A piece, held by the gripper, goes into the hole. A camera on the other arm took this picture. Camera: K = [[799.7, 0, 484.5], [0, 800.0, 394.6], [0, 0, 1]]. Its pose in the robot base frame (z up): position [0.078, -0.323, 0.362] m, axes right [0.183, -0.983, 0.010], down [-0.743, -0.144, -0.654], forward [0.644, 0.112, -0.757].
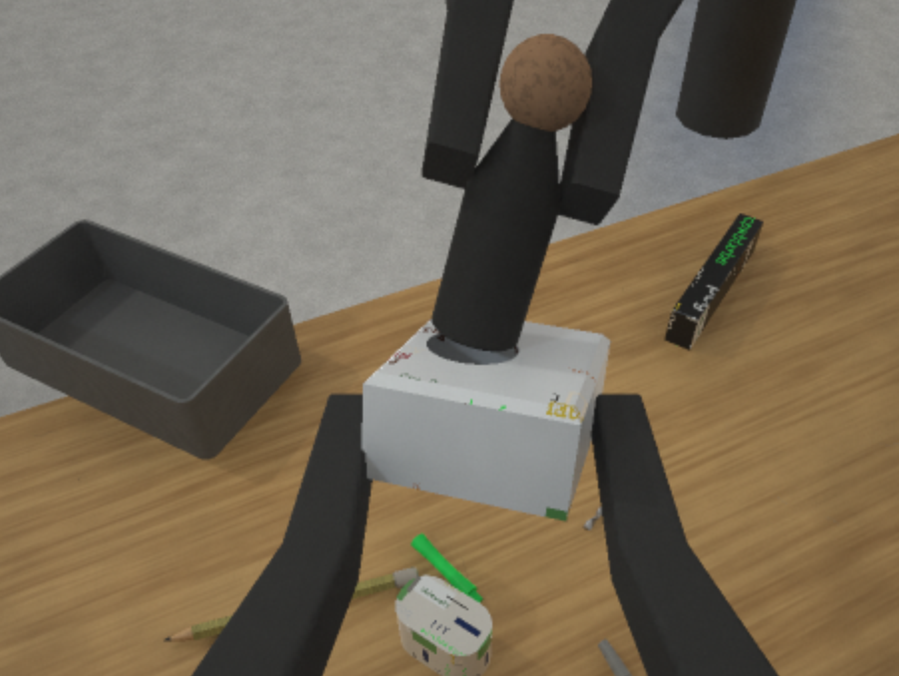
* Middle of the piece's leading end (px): (474, 332)
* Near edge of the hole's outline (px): (471, 364)
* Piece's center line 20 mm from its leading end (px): (510, 205)
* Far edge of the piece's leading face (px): (475, 318)
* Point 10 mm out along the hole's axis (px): (478, 282)
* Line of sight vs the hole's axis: 69 degrees
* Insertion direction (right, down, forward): [-0.09, 0.91, 0.42]
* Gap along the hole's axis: 1.3 mm
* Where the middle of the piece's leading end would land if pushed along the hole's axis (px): (473, 340)

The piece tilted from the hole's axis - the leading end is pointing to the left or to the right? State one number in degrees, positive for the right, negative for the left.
-11

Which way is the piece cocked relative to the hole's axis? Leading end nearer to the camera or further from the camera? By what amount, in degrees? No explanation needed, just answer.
Further, 1 degree

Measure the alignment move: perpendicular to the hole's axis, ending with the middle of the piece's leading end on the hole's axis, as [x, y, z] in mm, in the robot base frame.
[-2.2, -0.4, 1.0]

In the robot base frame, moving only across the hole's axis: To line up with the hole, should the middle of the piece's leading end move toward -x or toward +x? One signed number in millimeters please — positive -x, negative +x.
2.2

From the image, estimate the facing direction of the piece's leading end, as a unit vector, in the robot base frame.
[-0.43, 0.18, -0.89]
